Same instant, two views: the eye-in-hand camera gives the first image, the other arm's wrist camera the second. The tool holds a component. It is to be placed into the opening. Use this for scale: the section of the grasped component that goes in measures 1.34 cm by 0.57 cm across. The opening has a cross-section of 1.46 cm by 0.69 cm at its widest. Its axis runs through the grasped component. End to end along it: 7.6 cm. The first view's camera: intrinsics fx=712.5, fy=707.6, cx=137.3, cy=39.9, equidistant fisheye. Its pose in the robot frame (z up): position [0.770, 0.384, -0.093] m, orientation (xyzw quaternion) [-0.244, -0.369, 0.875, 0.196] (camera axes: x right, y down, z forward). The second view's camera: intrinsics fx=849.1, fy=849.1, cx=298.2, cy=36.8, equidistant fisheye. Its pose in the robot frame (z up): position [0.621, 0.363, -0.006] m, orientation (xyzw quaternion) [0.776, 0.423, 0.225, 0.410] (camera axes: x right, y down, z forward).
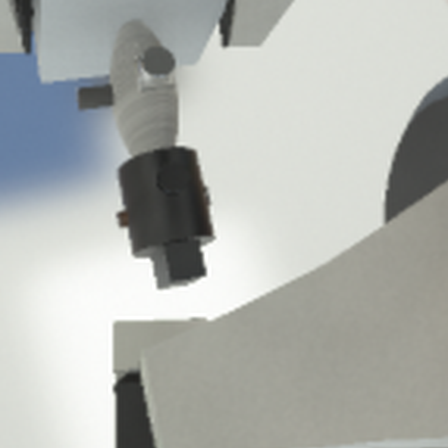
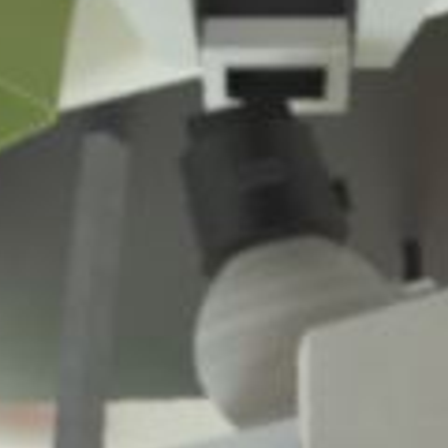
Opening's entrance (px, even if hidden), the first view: (158, 337)
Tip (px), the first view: (181, 284)
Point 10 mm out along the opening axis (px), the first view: (155, 274)
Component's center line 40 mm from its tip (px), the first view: (134, 53)
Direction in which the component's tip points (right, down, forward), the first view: [0.18, 0.90, -0.41]
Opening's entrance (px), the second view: (275, 83)
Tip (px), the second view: (237, 115)
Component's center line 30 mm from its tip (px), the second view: (297, 327)
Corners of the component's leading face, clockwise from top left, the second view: (186, 115), (283, 90), (286, 114), (193, 138)
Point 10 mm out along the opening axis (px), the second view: (275, 136)
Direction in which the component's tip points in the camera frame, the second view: [-0.26, -0.74, 0.62]
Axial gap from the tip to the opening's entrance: 9.9 mm
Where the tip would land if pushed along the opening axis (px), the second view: (239, 62)
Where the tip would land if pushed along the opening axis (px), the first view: (184, 344)
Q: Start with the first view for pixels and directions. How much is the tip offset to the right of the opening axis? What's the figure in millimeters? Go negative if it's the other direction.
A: 3.8
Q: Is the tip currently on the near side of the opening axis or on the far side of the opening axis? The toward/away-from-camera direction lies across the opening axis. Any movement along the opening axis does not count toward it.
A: Far side
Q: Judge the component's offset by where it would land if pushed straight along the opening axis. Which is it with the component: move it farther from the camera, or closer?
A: Move it closer to the camera, 5.1 mm.
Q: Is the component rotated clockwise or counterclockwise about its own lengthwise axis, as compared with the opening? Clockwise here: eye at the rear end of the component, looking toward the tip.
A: Counterclockwise
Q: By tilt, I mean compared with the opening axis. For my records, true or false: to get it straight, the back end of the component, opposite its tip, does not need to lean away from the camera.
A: False
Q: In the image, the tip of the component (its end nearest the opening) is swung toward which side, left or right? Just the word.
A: right
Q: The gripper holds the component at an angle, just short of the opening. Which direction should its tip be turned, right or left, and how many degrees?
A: Left, 8 degrees
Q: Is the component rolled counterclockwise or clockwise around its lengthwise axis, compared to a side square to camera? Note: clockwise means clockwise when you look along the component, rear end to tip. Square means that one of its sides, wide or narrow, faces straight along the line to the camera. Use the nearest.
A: Counterclockwise
